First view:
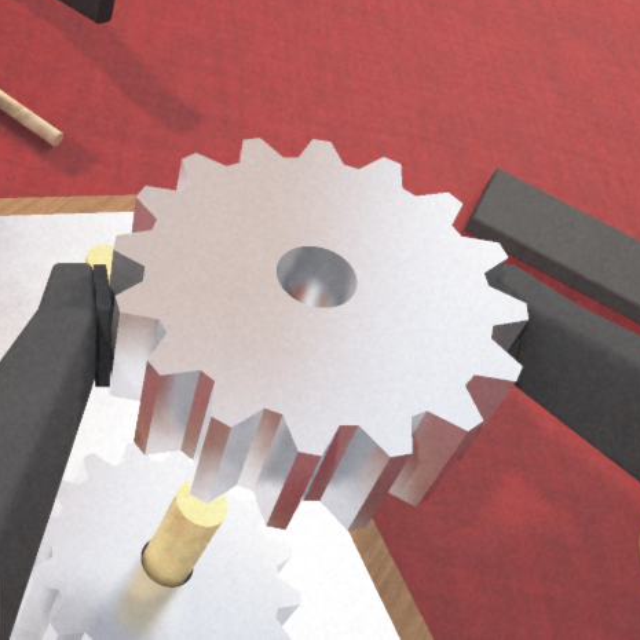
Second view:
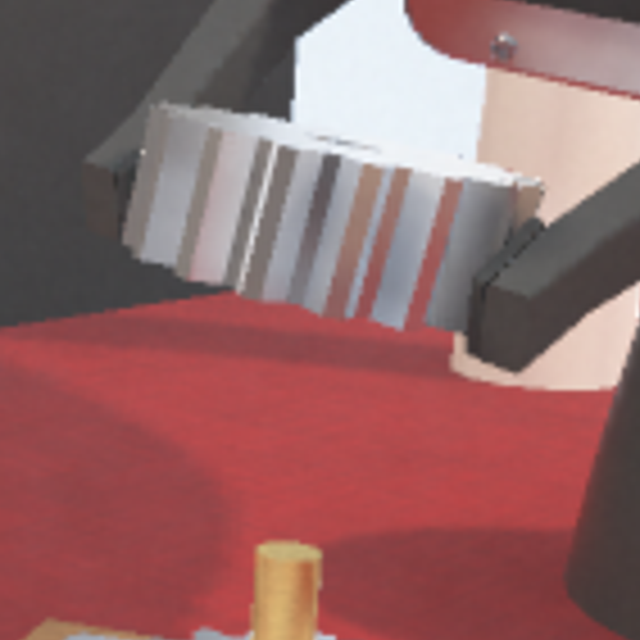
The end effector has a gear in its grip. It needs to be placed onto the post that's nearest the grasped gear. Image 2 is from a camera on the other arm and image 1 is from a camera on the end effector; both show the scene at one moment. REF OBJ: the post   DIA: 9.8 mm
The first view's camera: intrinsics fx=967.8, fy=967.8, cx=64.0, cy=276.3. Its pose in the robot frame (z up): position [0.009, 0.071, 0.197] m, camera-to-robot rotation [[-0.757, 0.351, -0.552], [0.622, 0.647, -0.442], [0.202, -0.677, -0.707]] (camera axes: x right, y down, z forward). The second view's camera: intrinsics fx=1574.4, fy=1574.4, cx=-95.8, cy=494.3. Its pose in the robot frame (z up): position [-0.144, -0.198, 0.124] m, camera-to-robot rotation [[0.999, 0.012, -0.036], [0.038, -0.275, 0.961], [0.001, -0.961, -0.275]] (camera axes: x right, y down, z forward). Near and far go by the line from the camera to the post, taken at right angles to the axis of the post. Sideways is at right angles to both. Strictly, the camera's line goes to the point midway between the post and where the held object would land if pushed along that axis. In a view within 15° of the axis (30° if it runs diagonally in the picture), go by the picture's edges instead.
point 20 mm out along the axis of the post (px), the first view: x=238, y=441
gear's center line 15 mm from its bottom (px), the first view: x=308, y=299
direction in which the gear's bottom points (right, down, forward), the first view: [-0.03, 0.64, 0.77]
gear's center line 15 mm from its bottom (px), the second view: x=335, y=178
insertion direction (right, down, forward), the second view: [0.00, 0.96, 0.27]
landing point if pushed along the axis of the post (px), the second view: x=288, y=551
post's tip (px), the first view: x=202, y=502
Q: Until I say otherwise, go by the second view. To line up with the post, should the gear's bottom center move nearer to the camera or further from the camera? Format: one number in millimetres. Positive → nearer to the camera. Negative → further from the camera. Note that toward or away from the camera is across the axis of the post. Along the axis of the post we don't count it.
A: 0.0
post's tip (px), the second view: x=288, y=551
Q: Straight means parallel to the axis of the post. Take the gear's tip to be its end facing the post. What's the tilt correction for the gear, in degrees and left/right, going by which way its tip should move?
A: 10.5° right
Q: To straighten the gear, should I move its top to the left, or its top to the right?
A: Top to the left
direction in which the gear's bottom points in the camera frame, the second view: [-0.17, 0.93, 0.33]
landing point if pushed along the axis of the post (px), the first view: x=202, y=502
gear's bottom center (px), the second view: x=308, y=280
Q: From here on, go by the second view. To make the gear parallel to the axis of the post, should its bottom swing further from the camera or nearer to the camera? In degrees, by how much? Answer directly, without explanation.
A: 0.8 deg nearer
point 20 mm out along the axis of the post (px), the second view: x=297, y=425
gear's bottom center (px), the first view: x=285, y=360
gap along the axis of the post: 42.0 mm
